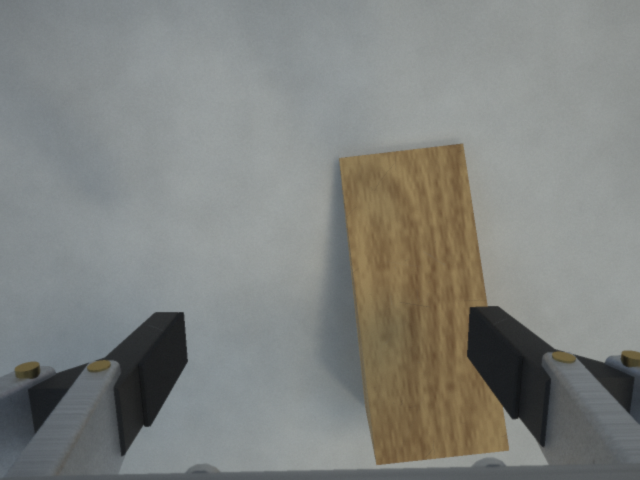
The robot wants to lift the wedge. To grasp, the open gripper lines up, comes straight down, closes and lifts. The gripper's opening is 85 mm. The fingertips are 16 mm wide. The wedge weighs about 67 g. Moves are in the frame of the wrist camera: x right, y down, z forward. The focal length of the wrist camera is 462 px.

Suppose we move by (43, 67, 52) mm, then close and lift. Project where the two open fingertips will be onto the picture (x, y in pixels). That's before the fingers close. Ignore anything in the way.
(327, 473) and (531, 469)

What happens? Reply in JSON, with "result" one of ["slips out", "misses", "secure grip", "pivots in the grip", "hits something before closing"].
{"result": "misses"}
